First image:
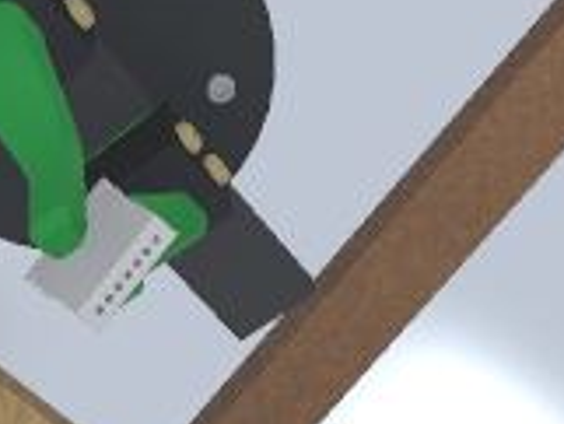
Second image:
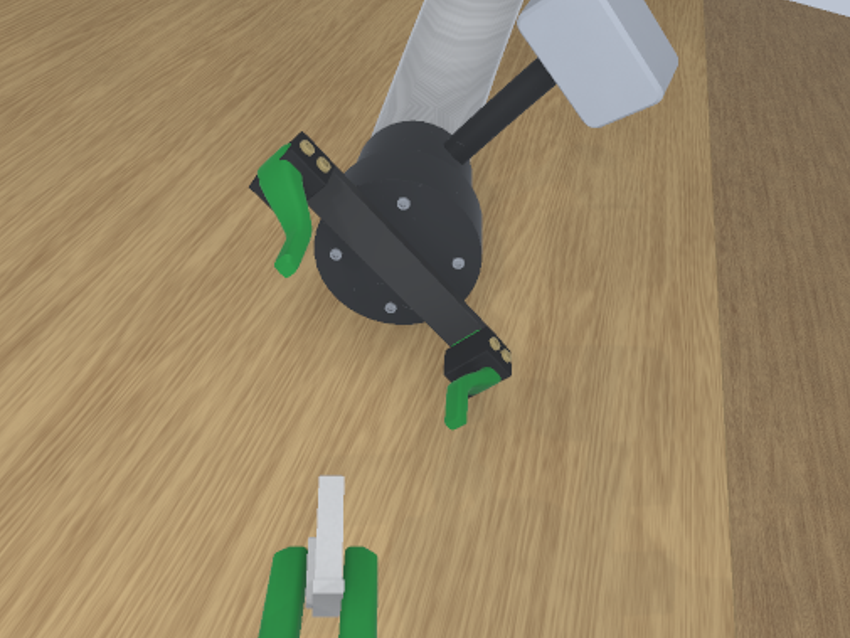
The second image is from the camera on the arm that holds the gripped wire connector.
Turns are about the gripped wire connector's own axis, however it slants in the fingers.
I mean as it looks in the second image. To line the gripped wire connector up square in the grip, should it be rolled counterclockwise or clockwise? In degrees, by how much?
5° counterclockwise
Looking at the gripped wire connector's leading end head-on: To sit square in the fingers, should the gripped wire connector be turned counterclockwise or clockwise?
Clockwise
